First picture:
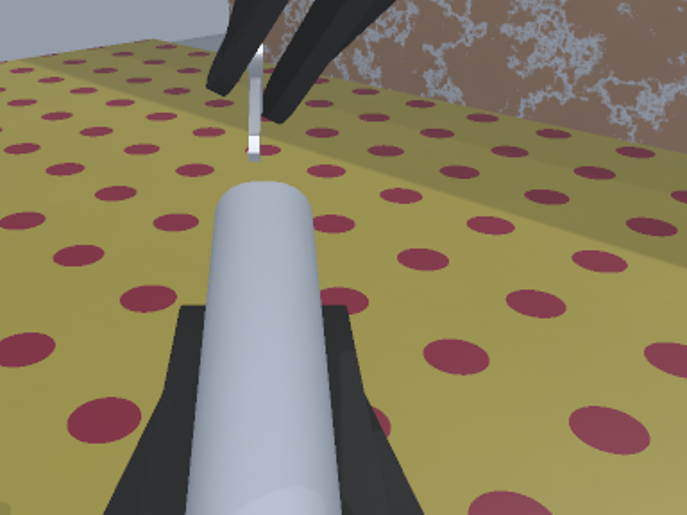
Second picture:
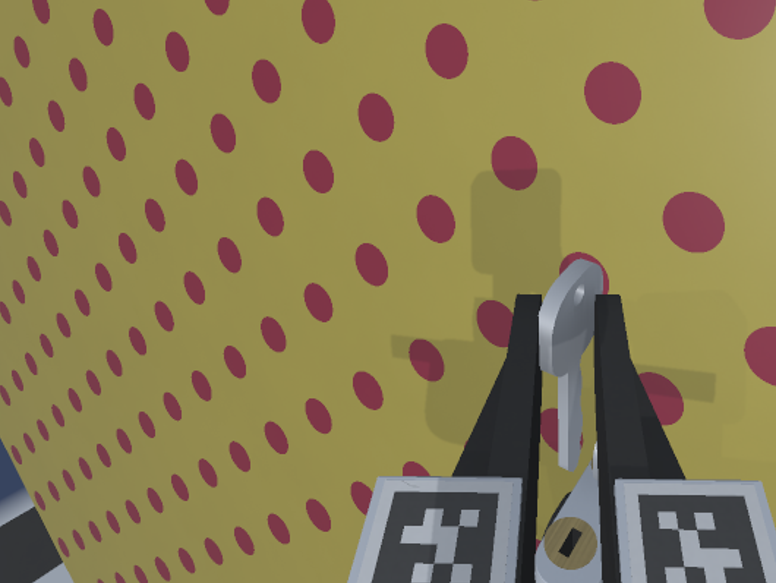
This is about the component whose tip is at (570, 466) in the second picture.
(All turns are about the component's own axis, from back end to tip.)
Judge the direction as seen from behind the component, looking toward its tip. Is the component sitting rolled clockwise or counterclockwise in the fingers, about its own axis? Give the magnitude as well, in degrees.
29° clockwise

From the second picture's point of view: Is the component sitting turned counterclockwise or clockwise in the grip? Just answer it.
clockwise

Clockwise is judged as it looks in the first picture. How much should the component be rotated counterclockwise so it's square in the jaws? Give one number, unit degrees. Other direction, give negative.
-29

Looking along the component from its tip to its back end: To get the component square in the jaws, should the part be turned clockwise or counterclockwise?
clockwise
